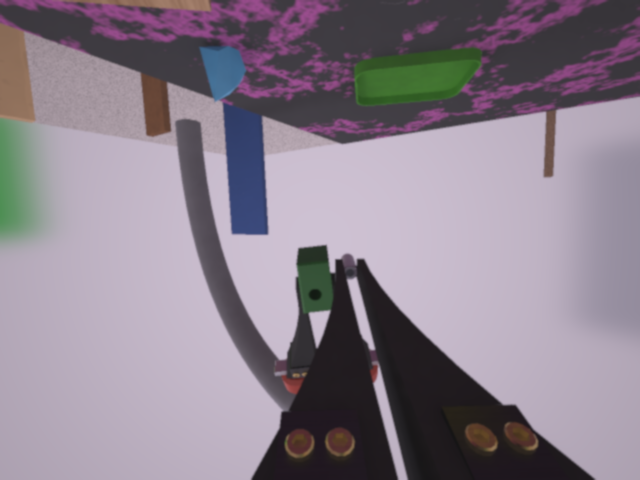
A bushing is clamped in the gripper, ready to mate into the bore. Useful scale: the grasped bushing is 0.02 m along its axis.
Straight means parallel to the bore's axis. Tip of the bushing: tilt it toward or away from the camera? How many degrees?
Toward, 3°
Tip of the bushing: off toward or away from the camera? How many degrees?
Away, 3°
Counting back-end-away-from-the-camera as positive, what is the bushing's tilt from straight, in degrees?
-3 degrees
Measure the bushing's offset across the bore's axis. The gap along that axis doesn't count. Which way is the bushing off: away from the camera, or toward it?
toward
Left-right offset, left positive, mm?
-21.9 mm
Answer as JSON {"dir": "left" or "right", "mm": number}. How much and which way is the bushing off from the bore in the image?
{"dir": "right", "mm": 21.9}
